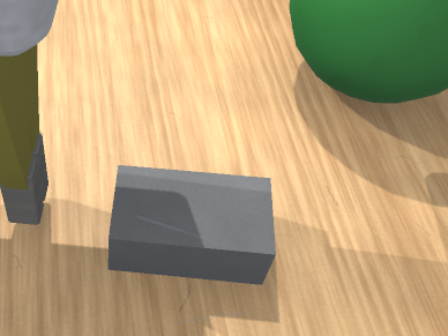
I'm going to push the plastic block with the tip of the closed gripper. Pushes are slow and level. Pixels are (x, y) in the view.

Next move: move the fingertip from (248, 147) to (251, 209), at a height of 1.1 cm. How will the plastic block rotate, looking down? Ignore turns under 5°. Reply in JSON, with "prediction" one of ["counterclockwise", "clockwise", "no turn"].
{"prediction": "clockwise"}
